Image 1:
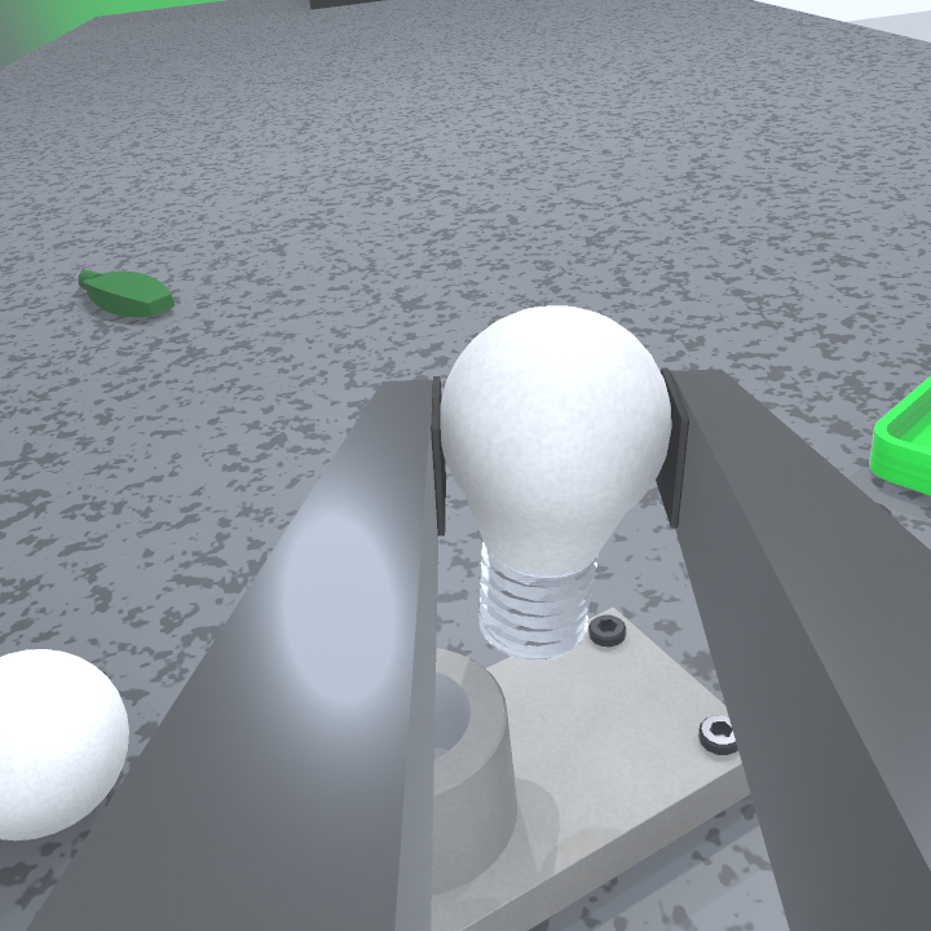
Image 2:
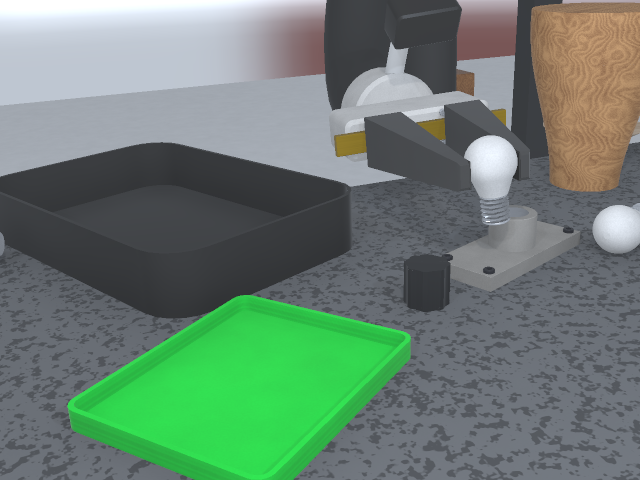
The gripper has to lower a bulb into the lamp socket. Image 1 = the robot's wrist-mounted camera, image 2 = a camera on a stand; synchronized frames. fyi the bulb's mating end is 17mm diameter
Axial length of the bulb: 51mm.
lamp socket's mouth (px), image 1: (405, 715)
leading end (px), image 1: (531, 624)
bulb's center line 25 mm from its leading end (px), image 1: (546, 490)
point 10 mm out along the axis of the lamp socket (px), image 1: (395, 664)
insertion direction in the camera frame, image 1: [0.10, 0.84, 0.53]
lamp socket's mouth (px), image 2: (513, 212)
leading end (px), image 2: (496, 220)
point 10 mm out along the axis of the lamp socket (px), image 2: (514, 196)
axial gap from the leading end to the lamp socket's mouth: 1.9 mm
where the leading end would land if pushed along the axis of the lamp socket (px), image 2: (496, 223)
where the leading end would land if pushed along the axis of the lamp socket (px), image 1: (532, 633)

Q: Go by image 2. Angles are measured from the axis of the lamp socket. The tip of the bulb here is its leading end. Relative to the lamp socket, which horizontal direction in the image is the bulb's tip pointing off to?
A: Right

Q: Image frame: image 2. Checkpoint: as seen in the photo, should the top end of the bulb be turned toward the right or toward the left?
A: right

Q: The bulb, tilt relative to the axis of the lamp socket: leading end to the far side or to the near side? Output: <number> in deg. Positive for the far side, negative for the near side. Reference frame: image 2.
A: +3

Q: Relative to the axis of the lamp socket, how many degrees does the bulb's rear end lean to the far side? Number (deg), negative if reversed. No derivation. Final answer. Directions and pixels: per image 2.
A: -3

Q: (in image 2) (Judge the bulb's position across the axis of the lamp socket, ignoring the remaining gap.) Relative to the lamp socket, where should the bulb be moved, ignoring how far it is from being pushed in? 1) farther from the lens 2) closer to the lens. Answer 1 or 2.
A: 1

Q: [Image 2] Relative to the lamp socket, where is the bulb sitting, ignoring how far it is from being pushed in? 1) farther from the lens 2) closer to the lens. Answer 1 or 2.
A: 2

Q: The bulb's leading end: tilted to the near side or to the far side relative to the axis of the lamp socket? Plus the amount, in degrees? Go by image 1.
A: 2° to the far side
